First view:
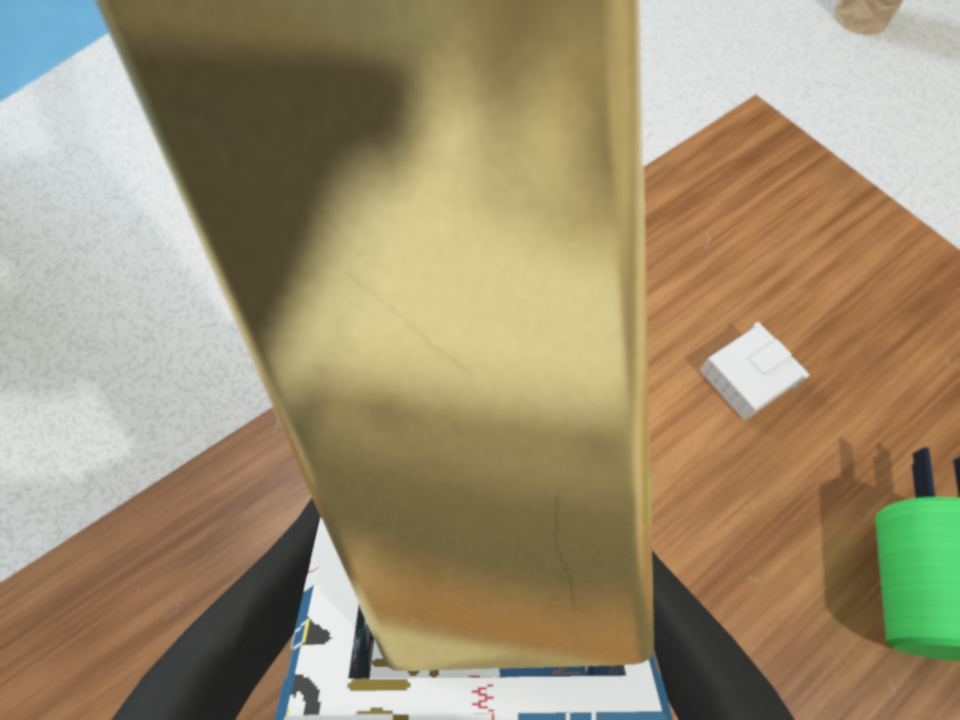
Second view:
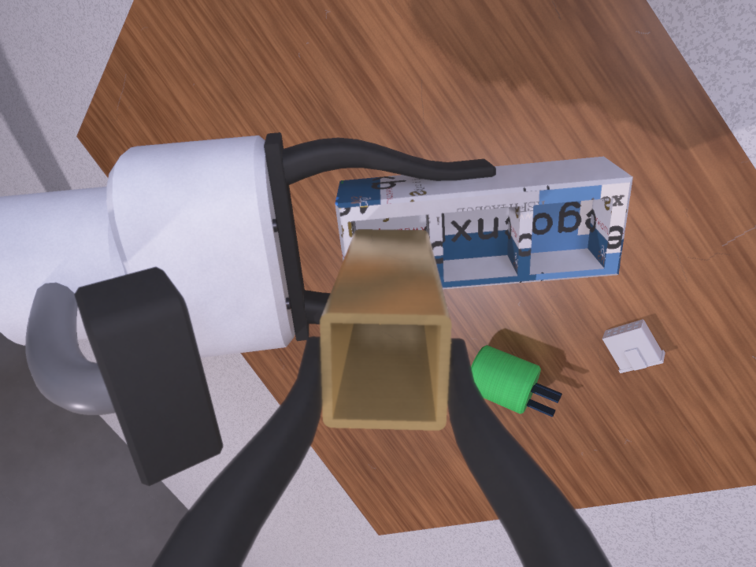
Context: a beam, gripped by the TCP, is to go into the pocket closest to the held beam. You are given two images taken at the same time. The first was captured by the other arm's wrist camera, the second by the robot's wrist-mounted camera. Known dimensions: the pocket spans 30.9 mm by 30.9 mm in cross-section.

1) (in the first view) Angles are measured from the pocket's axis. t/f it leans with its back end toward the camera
true

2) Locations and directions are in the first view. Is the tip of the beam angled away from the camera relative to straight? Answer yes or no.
yes

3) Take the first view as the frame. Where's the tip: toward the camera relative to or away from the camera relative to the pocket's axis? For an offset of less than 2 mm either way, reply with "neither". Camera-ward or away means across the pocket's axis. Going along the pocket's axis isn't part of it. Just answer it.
neither

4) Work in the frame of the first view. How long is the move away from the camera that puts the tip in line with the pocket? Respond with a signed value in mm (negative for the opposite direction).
1

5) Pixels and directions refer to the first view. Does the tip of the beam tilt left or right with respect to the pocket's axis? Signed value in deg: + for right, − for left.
11.1

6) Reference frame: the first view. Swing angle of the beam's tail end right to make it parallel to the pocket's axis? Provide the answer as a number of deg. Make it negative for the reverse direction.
11.1

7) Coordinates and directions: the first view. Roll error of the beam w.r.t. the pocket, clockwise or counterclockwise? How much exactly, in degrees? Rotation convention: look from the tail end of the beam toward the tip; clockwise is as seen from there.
clockwise, 5.6°

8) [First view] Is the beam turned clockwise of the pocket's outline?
Yes.

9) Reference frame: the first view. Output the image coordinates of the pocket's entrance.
(483, 564)

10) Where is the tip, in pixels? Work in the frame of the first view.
(517, 554)

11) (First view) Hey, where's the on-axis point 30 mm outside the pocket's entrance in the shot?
(494, 374)

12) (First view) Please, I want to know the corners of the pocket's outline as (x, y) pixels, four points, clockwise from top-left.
(376, 481), (582, 481), (626, 676), (347, 678)

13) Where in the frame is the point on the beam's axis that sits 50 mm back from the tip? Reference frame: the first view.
(439, 165)

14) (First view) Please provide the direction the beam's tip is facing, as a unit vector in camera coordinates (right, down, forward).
[0.16, 0.81, 0.57]

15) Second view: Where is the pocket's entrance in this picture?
(392, 253)

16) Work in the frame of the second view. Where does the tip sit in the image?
(390, 265)

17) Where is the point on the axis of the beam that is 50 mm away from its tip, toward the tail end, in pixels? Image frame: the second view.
(388, 308)

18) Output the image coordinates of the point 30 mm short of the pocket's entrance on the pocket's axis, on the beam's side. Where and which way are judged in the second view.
(394, 288)

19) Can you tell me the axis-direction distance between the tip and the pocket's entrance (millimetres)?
3 mm

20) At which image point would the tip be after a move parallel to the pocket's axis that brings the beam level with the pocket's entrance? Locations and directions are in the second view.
(390, 262)

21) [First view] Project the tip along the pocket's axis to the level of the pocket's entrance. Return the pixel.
(515, 572)
